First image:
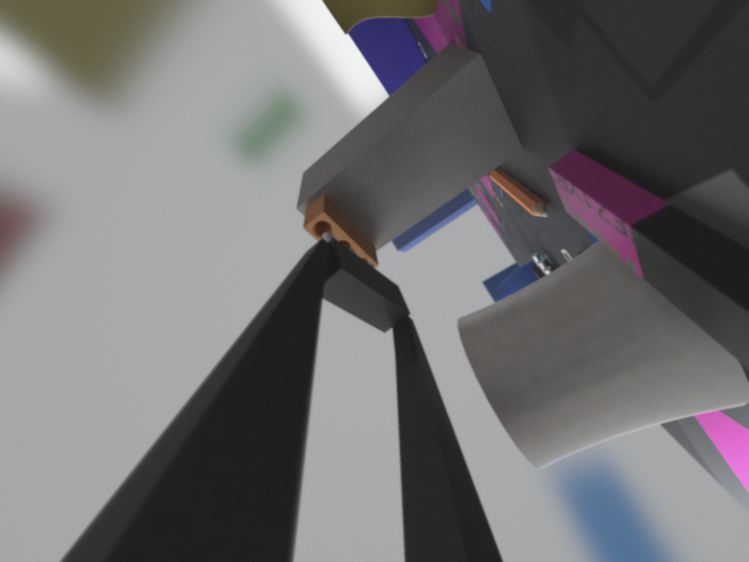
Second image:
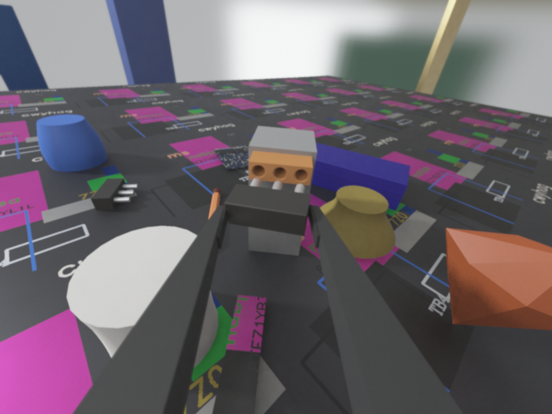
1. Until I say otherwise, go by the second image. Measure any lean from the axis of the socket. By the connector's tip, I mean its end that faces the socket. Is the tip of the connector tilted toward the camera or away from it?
toward
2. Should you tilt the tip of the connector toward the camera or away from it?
away
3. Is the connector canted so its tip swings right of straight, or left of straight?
Right
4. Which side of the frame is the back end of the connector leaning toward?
Left
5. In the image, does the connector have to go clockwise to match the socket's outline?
Yes.
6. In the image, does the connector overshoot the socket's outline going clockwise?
No.
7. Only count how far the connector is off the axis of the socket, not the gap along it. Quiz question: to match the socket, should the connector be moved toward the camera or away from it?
Toward it
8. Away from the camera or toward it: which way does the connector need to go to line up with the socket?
toward
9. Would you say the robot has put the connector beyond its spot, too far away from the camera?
Yes
